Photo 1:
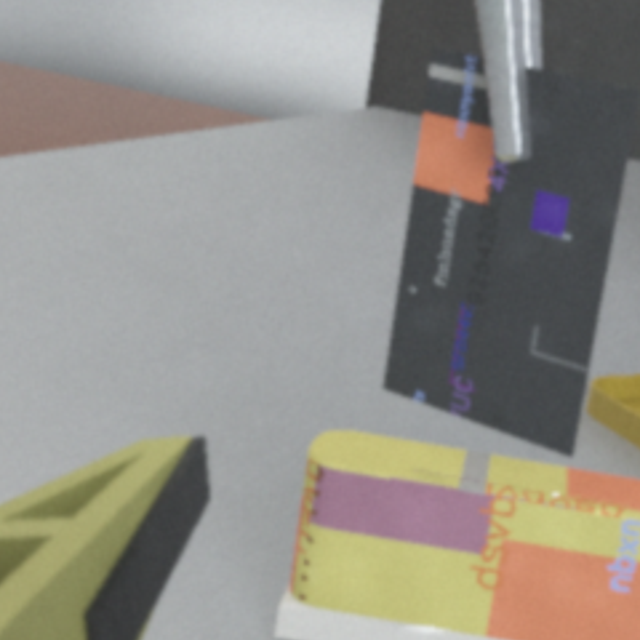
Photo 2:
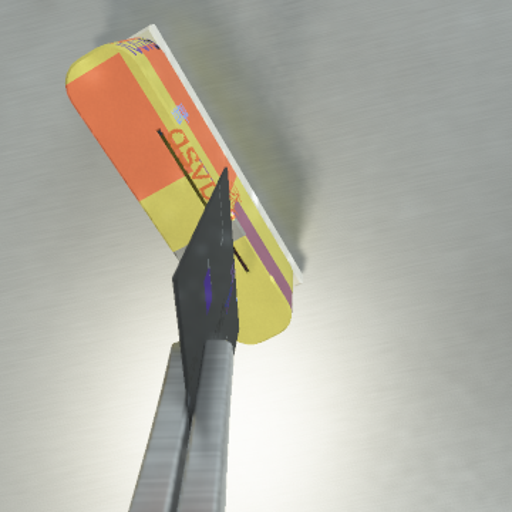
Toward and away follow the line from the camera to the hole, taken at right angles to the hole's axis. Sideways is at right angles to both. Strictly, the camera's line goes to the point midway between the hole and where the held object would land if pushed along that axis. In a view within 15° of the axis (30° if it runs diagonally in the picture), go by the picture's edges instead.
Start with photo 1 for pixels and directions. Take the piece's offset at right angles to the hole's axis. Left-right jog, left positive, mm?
-14.1 mm

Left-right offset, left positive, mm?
14.1 mm

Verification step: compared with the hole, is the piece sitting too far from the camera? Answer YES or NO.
NO

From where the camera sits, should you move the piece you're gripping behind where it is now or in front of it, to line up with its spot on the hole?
Behind

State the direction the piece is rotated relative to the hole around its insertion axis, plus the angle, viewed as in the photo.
clockwise, 27.6°

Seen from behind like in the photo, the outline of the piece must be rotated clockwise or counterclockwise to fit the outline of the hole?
counterclockwise

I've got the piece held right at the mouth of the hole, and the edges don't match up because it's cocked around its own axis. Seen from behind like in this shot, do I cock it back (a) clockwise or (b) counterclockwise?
b
